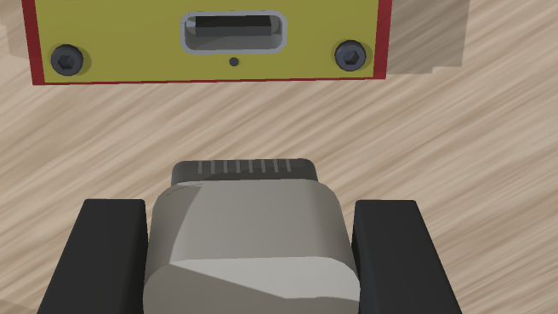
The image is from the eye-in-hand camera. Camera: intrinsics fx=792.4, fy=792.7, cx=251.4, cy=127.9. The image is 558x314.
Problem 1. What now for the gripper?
It's lined up and straight, so push it straight in.
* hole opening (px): (233, 32)
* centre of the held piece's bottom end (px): (243, 180)
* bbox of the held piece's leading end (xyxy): [171, 157, 315, 203]
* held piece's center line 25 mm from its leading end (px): (251, 290)
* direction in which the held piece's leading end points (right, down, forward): [-0.04, -0.45, 0.89]
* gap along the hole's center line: 63 mm
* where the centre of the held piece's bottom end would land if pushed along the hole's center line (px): (232, 32)
